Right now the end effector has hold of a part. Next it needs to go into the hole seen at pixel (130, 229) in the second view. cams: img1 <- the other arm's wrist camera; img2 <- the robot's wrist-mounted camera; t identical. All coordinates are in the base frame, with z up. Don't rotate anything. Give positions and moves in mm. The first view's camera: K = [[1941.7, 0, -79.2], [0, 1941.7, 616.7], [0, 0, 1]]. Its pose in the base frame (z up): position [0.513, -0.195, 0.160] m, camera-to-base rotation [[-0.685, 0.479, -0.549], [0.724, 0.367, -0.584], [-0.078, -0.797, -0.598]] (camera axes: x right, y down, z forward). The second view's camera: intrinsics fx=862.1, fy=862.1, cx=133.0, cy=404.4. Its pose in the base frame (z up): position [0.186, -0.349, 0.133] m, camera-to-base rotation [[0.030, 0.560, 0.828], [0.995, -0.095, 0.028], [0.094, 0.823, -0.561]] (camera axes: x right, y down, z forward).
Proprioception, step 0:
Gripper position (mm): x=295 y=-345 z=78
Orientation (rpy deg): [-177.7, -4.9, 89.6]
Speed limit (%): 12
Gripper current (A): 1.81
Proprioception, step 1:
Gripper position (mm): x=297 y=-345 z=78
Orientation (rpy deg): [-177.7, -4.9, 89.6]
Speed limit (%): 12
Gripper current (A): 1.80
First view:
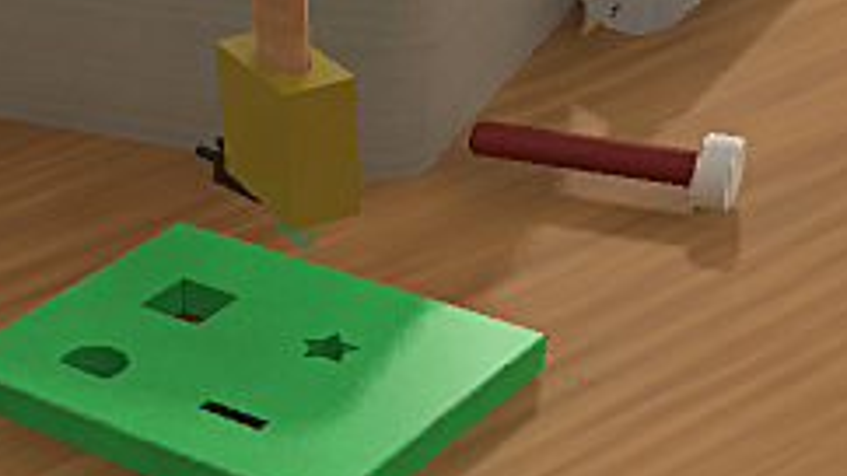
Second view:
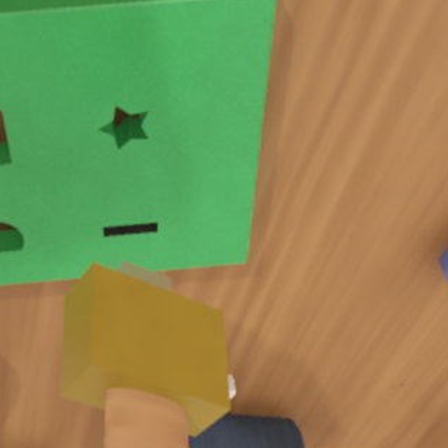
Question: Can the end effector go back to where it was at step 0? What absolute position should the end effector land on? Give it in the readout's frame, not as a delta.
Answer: x=295 y=-345 z=78

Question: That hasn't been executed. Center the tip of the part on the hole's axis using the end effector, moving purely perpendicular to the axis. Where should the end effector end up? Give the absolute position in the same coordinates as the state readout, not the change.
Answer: x=310 y=-346 z=78
